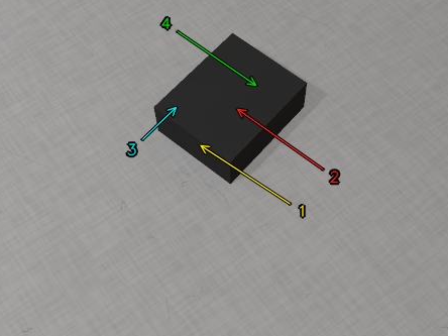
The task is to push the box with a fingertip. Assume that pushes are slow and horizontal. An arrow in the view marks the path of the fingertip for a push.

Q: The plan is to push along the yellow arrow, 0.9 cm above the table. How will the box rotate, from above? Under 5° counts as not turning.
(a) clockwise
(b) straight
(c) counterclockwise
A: a
